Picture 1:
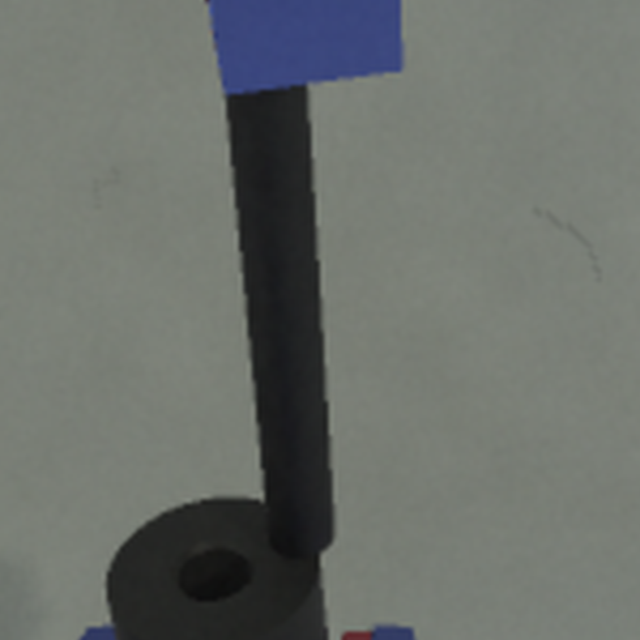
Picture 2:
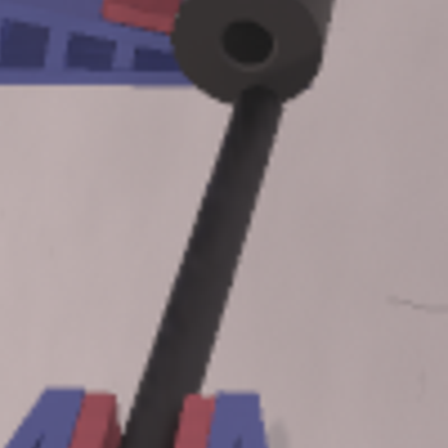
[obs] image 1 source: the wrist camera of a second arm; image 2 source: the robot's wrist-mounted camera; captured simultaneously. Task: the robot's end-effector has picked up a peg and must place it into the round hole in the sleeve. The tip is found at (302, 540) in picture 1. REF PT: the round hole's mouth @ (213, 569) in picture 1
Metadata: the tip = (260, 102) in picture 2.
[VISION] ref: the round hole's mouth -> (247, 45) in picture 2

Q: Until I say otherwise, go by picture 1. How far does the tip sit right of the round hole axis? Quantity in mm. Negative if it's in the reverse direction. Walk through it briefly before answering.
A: Tip at (302, 540), round hole at (213, 569)
Gap along the axis ≈ 0.2 mm
Pushed straight in, it lands at (302, 542)
Its miss has a component of 92.0 px right
Scale that way ≈ 16.79 px/mm
Offset = 92.0 / 16.79 = 5.5 mm
Answer: 5.5
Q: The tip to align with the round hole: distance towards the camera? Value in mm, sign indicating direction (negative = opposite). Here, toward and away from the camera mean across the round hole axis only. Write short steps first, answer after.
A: Picture 1: tip at (302, 540), round hole at (213, 569)
Picture 2: tip at (260, 102), round hole at (247, 45)
Let g be the gap along the axis, d the offset away from picture 1's camera, and s the offset to the right in picture 1
s ≈ 5.5 mm
In picture 1 it looks 0.7 mm out along the axis: 0.71 g + 0.7 d - 0.03 s = 0.7
In picture 2 it looks 2.4 mm across the axis (right is positive): 0.96 d + 0.27 s = 2.4
Solving: g = 0.3 mm, d = 1.0 mm
Answer: 1.0
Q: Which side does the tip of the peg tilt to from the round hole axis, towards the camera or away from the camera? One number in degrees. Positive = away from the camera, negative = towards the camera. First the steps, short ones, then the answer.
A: If it were straight, the peg would be seen about 46° from end-on
It's seen about 44° from end-on
Its rear end leans 46 - 44 = 2° towards the camera, so its tip points away from the camera
Answer: 2
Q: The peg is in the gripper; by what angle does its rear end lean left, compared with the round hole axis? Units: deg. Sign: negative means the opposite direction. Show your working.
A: Tip at (302, 540)
30 mm back along its center line: (268, 118)
If it were straight, that would be at (252, 108)
The difference has a component of 13.6 px right
At about 20.22 px/mm, that's 13.6 / 20.22 = 0.7 mm
Its rear end leans asin(0.7 / 30) = 1° that way, so its tip points left
Answer: -1
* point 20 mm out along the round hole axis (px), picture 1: (169, 300)
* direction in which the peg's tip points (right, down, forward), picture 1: [-0.03, 0.81, 0.59]
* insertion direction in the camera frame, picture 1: [0.00, 0.83, 0.56]
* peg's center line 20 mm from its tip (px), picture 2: (210, 260)
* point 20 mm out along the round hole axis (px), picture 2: (204, 195)
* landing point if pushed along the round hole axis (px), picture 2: (261, 100)
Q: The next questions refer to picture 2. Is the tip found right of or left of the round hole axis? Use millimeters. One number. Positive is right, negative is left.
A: 2.4
